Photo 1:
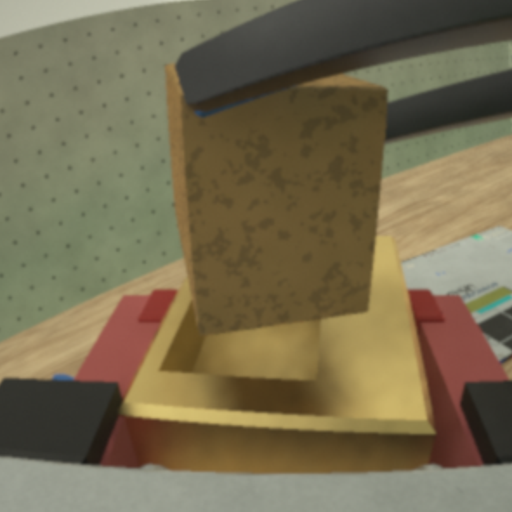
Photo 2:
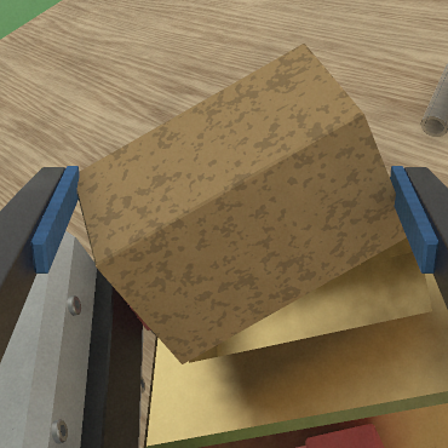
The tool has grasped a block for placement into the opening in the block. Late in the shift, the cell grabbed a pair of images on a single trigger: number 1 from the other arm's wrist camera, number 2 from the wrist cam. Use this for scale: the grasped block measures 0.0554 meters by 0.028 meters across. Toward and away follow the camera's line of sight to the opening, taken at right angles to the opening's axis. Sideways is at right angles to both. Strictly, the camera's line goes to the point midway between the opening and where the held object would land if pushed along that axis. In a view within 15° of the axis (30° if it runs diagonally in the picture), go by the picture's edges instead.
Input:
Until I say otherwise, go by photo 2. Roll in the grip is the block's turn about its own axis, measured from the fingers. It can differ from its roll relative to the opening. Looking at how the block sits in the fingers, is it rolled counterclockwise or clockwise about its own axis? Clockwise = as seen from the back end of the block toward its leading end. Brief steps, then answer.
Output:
Across its leading end, its midline runs from (168, 316) to (380, 196)
Square in the fingers, that would run from (164, 284) to (393, 225)
So it's rolled about 20° counterclockwise
Answer: counterclockwise
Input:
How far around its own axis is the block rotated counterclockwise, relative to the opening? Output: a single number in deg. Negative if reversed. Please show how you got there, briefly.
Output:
Across its leading end, its midline runs from (168, 316) to (380, 196)
Matched to the opening, that would run from (164, 283) to (393, 227)
So it's rolled about 20° counterclockwise
Answer: 20
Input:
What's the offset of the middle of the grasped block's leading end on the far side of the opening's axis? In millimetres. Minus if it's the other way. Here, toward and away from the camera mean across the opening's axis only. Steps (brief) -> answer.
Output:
Photo 2: leading end at (274, 256), opening at (302, 285)
Photo 1: leading end at (251, 251), opening at (257, 295)
Let g be the gap along the axis, d the offset away from photo 2's camera, and s the offset to the right in photo 2
s ≈ -2.2 mm
In photo 2 it looks 8.5 mm out along the axis: 0.65 g + 0.76 d + 0.01 s = 8.5
In photo 1 it looks 8.9 mm out along the axis: 0.86 g - 0.11 d + 0.5 s = 8.9
Solving: g = 11.8 mm, d = 1.1 mm
Answer: 1.1
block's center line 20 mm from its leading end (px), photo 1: (249, 157)
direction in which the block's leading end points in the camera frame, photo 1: [-0.01, 0.83, 0.55]
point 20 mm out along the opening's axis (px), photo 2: (271, 232)
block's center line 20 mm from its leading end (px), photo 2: (240, 200)
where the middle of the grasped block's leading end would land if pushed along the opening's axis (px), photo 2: (292, 286)
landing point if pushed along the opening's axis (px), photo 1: (254, 300)
